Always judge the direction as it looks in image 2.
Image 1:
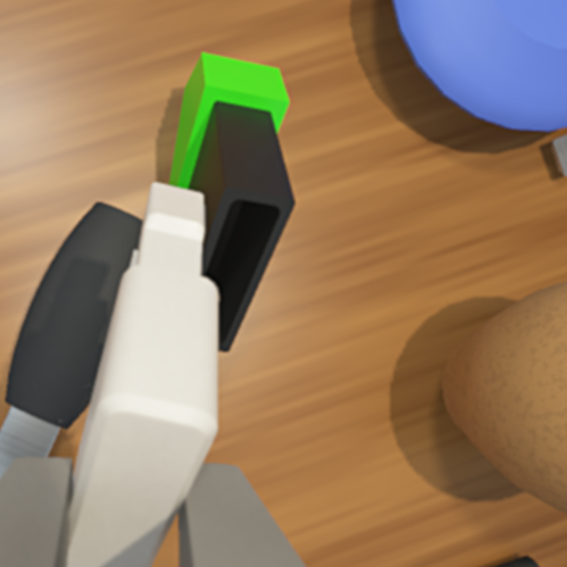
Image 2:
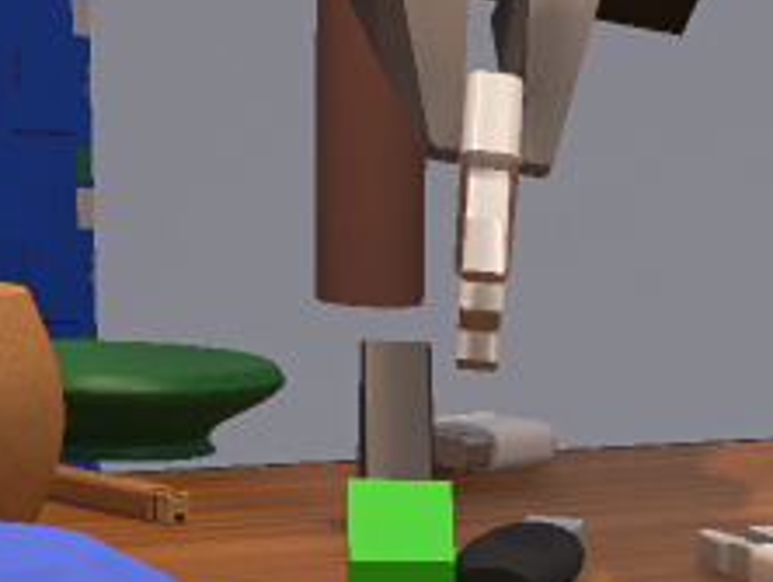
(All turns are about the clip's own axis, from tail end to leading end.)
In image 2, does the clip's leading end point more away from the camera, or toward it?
toward

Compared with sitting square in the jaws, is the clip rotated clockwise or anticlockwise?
anticlockwise
